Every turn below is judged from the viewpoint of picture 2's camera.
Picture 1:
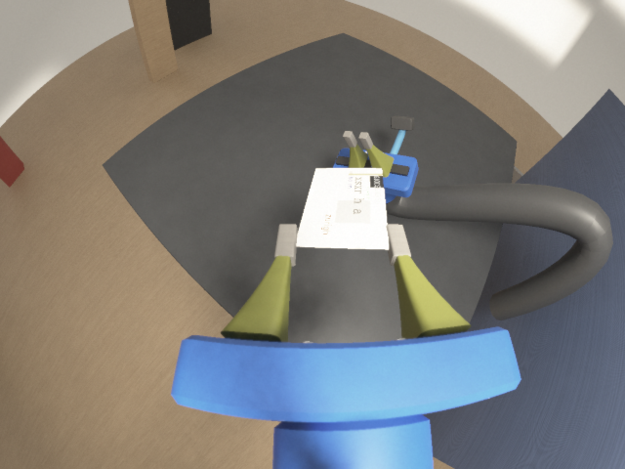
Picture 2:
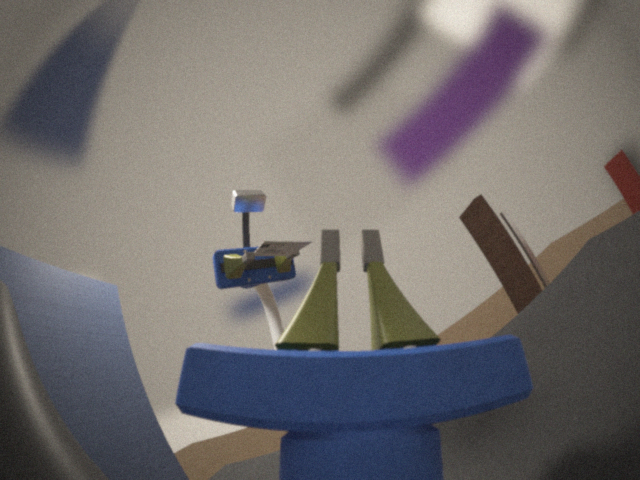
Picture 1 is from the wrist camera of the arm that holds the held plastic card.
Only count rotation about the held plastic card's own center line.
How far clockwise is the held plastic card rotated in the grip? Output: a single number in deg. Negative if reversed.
6
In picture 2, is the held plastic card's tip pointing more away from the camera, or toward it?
Toward
